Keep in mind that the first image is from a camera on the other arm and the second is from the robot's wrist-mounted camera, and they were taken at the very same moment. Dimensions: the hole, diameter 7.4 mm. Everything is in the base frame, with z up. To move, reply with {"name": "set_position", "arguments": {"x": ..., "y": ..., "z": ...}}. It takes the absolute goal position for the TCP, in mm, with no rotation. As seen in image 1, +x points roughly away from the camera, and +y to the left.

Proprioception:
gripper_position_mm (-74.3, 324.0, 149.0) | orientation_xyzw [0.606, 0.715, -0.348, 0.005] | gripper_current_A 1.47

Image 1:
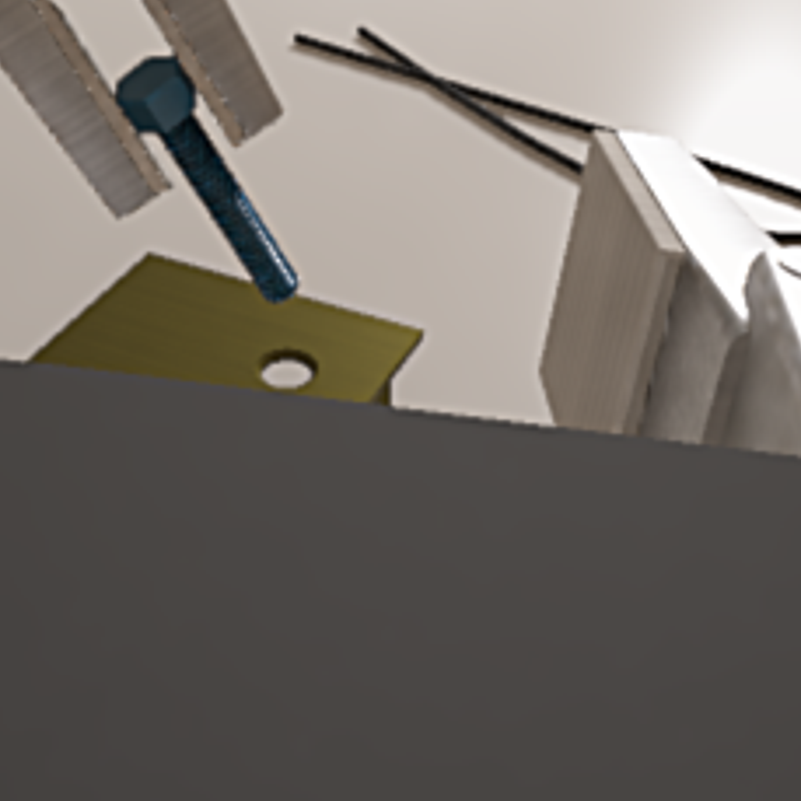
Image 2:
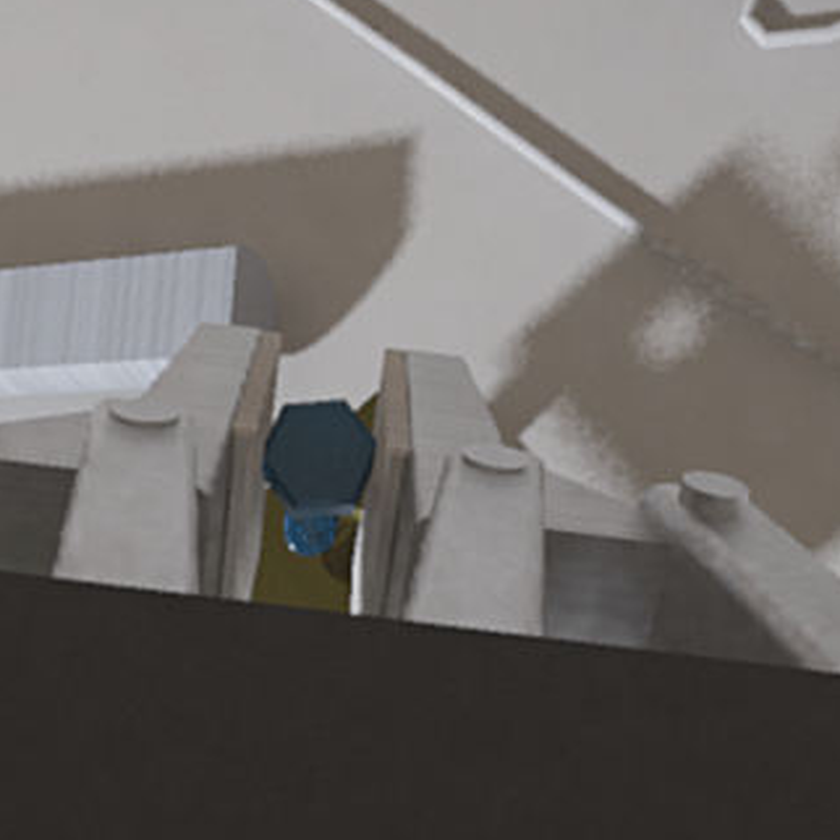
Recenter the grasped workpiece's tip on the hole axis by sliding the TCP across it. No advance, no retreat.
{"name": "set_position", "arguments": {"x": -75.1, "y": 323.8, "z": 149.0}}
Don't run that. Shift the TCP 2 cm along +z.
{"name": "set_position", "arguments": {"x": -74.3, "y": 324.0, "z": 169.0}}
